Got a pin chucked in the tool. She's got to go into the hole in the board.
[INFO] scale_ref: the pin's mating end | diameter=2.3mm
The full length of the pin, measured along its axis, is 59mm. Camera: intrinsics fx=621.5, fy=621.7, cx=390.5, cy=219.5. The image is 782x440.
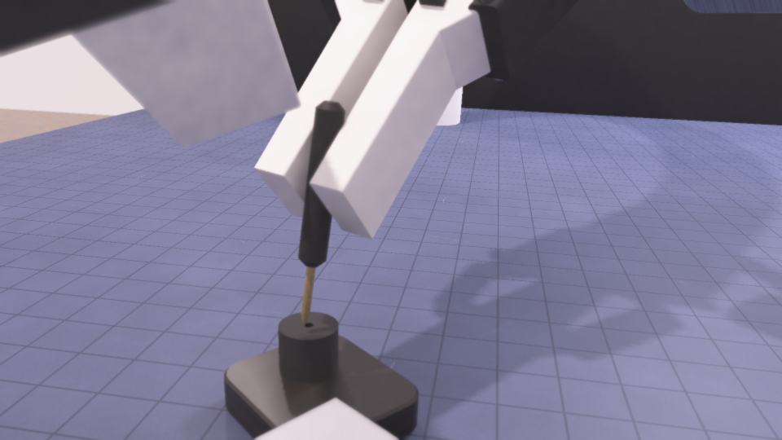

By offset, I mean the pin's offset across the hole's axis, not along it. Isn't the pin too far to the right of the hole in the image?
No
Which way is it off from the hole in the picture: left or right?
Left
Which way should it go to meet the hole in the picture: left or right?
Right
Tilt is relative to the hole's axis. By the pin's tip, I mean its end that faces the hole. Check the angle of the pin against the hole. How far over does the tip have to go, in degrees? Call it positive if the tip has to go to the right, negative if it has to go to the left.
+6.9°
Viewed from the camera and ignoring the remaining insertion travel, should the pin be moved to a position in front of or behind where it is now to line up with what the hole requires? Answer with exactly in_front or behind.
behind
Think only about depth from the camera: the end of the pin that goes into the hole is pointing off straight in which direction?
Toward the camera
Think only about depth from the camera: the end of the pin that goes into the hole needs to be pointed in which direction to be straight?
Away from the camera
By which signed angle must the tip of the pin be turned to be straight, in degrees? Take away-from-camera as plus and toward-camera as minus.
+2.5°
